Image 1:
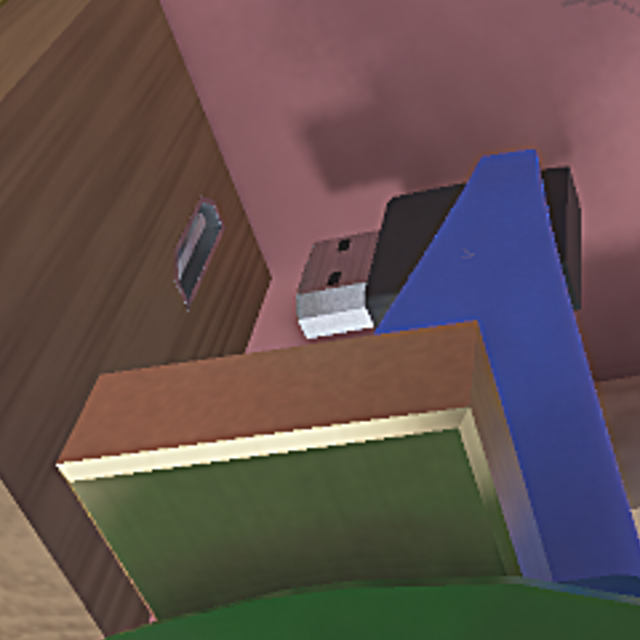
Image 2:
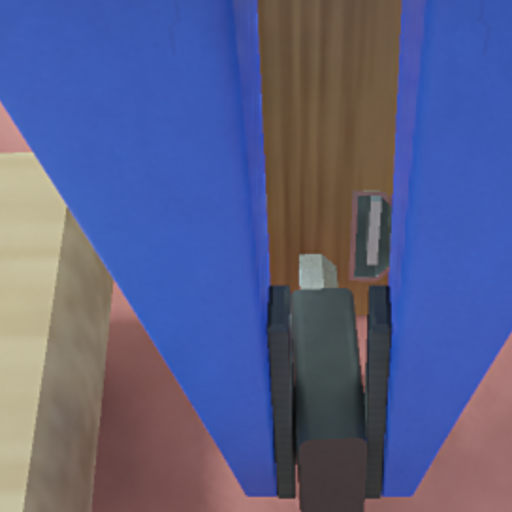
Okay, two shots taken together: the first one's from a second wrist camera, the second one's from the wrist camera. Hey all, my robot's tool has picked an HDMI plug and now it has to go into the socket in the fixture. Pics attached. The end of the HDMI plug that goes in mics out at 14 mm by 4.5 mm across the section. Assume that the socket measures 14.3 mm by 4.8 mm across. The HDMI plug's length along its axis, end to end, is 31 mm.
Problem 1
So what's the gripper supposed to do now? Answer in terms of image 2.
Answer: Swing the HDMI plug's tail end 3 degrees to the left, pivoting on its leading end. Move the HDMI plug 7 mm to the right. Then slide it straight in.
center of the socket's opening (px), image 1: [197, 244]
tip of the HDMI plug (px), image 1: [310, 283]
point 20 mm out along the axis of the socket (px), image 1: [372, 217]
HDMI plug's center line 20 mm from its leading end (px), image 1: [479, 251]
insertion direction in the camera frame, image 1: [-0.99, 0.15, 0.07]
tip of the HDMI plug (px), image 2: [317, 294]
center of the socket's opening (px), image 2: [374, 238]
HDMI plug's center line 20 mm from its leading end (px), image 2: [327, 417]
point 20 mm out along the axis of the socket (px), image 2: [378, 351]
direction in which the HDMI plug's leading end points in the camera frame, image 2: [-0.06, -0.78, 0.62]
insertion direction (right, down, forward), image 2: [0.00, -0.80, 0.61]
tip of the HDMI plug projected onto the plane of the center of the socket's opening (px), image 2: [318, 236]
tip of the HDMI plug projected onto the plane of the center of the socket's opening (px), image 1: [220, 297]
